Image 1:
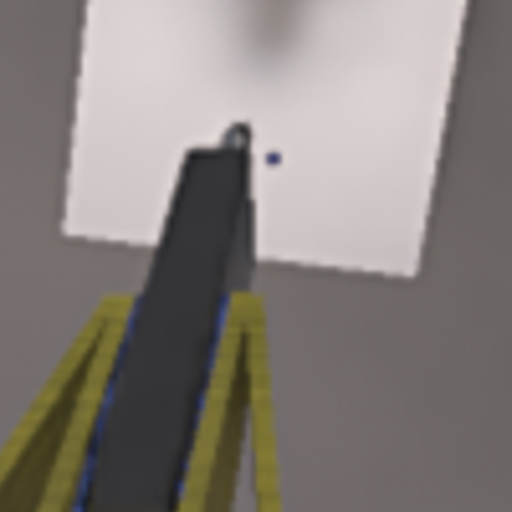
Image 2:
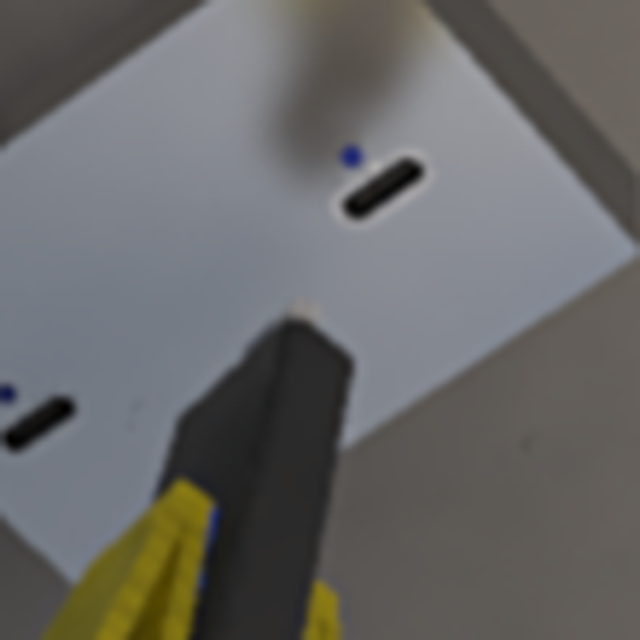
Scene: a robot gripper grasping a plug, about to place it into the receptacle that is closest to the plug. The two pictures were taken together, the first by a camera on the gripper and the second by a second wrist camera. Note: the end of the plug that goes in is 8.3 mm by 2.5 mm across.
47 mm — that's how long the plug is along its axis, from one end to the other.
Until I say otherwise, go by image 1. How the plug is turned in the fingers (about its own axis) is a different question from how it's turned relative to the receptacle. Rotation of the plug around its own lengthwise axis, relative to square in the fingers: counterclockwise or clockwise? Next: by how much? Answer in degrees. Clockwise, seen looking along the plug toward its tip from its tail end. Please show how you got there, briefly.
Across its tip, its midline runs from (220, 159) to (243, 159)
Square in the fingers, that would run from (220, 159) to (243, 159)
So it's rolled about 0°
So: 0 deg
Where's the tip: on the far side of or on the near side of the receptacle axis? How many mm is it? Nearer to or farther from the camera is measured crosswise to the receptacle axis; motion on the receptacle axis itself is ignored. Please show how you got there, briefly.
Image 1: tip at (232, 159), receptacle at (238, 153)
Image 2: tip at (281, 330), receptacle at (382, 188)
Let g be the gap along the axis, d the offset away from image 1's camera, and s the offset to the right in image 1
s ≈ -0.5 mm
In image 1 it looks 0.7 mm out along the axis: 0.63 g + 0.78 d = 0.7
In image 2 it looks 12.2 mm out along the axis: 0.58 g - 0.56 d - 0.59 s = 12.2
Solving: g = 12.0 mm, d = -8.8 mm
So: Near side, 8.8 mm
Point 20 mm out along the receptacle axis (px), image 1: (207, 281)
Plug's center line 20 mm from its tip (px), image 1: (197, 301)
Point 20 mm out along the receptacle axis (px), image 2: (353, 343)
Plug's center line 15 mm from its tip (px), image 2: (247, 465)
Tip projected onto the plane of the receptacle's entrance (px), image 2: (304, 239)
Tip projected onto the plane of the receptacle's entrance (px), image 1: (249, 90)
